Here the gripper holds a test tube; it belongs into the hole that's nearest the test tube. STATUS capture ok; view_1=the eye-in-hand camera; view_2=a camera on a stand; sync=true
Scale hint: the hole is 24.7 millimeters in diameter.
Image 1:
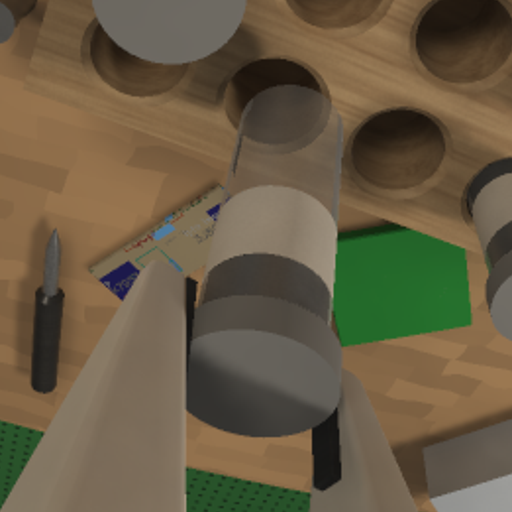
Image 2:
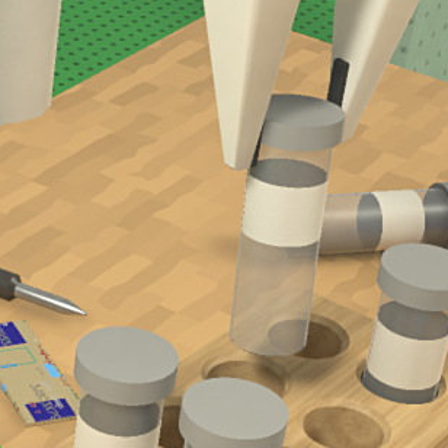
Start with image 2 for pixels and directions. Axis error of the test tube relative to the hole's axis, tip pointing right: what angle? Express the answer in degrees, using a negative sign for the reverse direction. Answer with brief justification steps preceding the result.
Tip at [267, 341]
50 mm back along its center line: [286, 188]
If it were straight, that would be at [293, 196]
The difference has a component of 8.9 px left
At about 3.47 px/mm, that's 8.9 / 3.47 = 2.6 mm
Its rear end leans asin(2.6 / 50) = 3° that way, so its tip points right
Final answer: 3
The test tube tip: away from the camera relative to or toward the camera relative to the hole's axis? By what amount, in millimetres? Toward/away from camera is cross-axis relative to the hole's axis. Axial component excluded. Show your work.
Image 2: tip at [267, 341], hole at [246, 377]
Image 1: tip at [292, 126], hole at [273, 106]
Let g be the gap along the axis, d the offset away from image 2's camera, and s the offset to the right in image 2
s ≈ 4.1 mm
In image 2 it looks 11.9 mm out along the axis: 0.84 g + 0.54 d = 11.9
In image 1 it looks 4.3 mm across the axis (right is positive): -1.0 d - 0.08 s = 4.3
Solving: g = 17.1 mm, d = -4.6 mm
Final answer: 4.6 mm toward
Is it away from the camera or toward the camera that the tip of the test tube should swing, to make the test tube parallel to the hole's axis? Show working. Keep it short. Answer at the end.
If it were straight, the test tube would be seen about 58° from end-on
It's seen about 64° from end-on
Its rear end leans 64 - 58 = 6° away from the camera, so its tip points toward the camera
Final answer: away
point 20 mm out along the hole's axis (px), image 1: [272, 150]
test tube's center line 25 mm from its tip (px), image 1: [281, 196]
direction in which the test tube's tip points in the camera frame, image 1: [0.10, -0.64, 0.76]
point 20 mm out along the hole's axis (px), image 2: [256, 323]
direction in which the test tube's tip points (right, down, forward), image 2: [-0.06, 0.89, 0.45]
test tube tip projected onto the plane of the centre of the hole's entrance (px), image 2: [258, 387]
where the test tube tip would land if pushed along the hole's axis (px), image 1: [291, 90]
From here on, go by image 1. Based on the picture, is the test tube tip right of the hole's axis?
yes
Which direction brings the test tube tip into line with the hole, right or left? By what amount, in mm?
4.4 mm left
